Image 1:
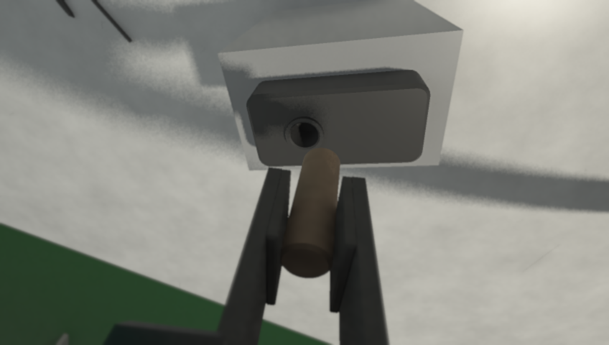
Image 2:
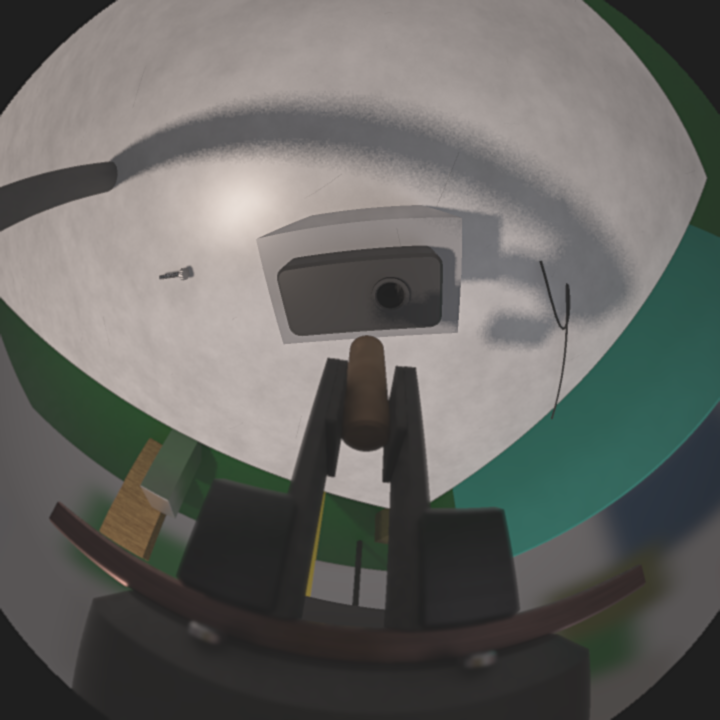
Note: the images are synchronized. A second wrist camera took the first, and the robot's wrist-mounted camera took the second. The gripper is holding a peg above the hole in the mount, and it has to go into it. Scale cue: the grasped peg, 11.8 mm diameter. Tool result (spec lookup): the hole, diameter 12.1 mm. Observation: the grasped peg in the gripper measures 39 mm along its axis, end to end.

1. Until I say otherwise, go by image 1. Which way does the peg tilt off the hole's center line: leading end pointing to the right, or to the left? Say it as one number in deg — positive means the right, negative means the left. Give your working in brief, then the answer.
Leading end at (321, 162)
30 mm back along its center line: (310, 232)
If it were straight, that would be at (314, 232)
The difference has a component of 4.0 px to the left
At about 4.2 px/mm, that's 4.0 / 4.2 = 1.0 mm
Its rear end leans asin(1.0 / 30) = 2° that way, so its leading end points to the right
So: +2
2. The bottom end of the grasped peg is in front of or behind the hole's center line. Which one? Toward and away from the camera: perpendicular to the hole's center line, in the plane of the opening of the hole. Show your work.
Image 1: leading end at (321, 162), hole at (304, 136)
Image 2: leading end at (366, 348), hole at (390, 296)
Let g be the gap along the axis, d the offset away from image 1's camera, and s the offset to the right in image 1
s ≈ 7.9 mm
In image 1 it looks 6.8 mm out along the axis: 0.49 g + 0.87 d - 0.06 s = 6.8
In image 2 it looks 17.0 mm out along the axis: 0.37 g - 0.89 d - 0.26 s = 17.0
Solving: g = 30.4 mm, d = -8.8 mm
So: in front
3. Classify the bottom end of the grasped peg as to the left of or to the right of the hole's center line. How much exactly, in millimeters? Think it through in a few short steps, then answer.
Leading end at (321, 162), hole at (304, 136)
Gap along the axis ≈ 30.2 mm
Pushed straight in, it lands at (326, 120)
Its miss has a component of 19.2 px to the right
Scale that way ≈ 2.43 px/mm
Offset = 19.2 / 2.43 = 7.9 mm
So: 7.9 mm right
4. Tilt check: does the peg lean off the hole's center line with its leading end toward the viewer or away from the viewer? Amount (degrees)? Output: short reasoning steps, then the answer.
Leading end at (321, 162)
30 mm back along its center line: (310, 232)
If it were straight, that would be at (314, 232)
The difference has a component of 0.8 px away from the viewer
At about 2.88 px/mm, that's 0.8 / 2.88 = 0.3 mm
Its rear end leans asin(0.3 / 30) = 1° that way, so its leading end points toward the viewer
So: 1° toward
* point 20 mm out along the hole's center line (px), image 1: (298, 162)
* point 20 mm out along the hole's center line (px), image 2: (392, 316)
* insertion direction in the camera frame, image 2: [0.06, -0.58, 0.81]
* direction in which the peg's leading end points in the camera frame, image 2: [0.02, -0.58, 0.82]
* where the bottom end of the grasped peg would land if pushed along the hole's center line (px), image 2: (369, 311)
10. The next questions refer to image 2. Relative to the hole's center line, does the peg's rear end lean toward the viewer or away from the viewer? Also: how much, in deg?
0°
